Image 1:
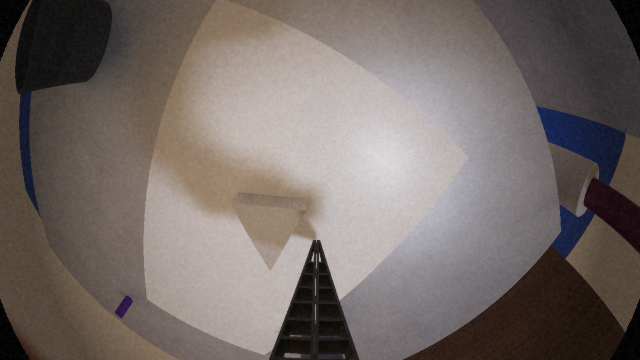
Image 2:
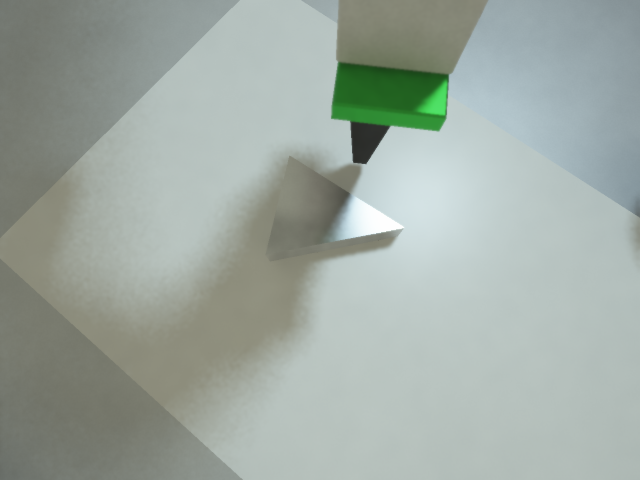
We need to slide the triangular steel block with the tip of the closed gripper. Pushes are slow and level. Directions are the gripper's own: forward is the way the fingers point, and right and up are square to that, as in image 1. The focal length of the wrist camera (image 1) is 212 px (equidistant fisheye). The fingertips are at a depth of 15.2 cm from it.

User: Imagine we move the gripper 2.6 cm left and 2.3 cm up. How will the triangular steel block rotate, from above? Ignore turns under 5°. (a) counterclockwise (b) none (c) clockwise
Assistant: a
